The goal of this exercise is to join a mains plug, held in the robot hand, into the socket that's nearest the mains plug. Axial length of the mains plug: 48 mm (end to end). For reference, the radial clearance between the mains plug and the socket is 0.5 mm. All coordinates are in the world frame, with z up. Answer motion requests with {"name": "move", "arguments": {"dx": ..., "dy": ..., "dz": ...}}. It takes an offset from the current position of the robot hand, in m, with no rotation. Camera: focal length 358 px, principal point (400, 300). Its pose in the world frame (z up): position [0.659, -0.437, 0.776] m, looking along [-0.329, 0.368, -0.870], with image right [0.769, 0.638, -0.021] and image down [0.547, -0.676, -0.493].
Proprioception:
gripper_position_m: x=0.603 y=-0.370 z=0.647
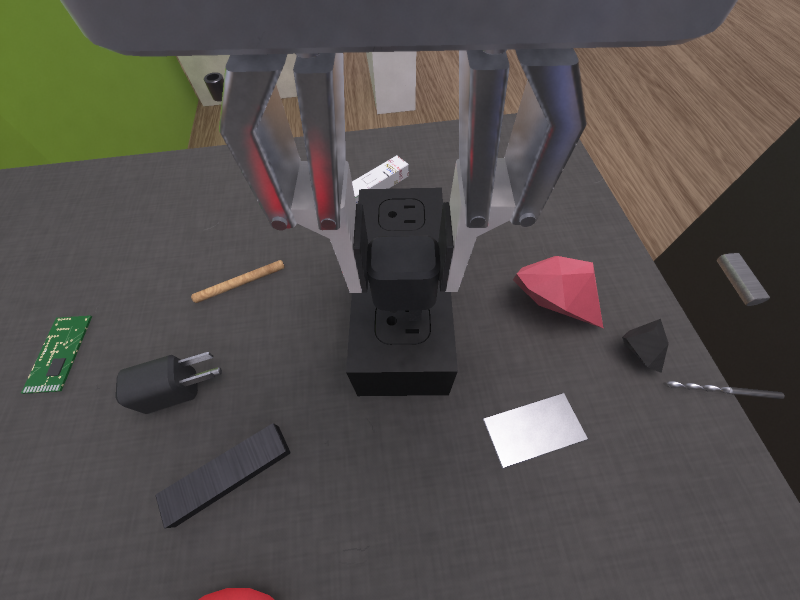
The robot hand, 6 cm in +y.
{"name": "move", "arguments": {"dx": 0.000, "dy": 0.060, "dz": 0.000}}
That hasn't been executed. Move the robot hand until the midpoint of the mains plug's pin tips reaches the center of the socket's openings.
{"name": "move", "arguments": {"dx": 0.001, "dy": -0.003, "dz": -0.008}}
